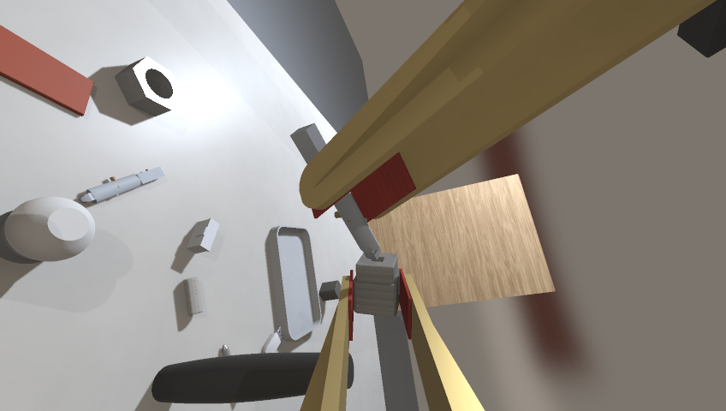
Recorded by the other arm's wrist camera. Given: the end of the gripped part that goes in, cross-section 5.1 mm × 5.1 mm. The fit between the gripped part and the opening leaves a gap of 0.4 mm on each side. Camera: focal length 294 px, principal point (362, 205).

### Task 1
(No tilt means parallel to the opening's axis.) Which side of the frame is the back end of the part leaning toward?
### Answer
Left

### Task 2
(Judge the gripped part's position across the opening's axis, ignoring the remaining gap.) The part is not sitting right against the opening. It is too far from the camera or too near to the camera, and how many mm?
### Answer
Too near to the camera, by 8.3 mm.

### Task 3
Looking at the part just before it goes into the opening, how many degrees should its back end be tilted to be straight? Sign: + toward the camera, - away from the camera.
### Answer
-20°
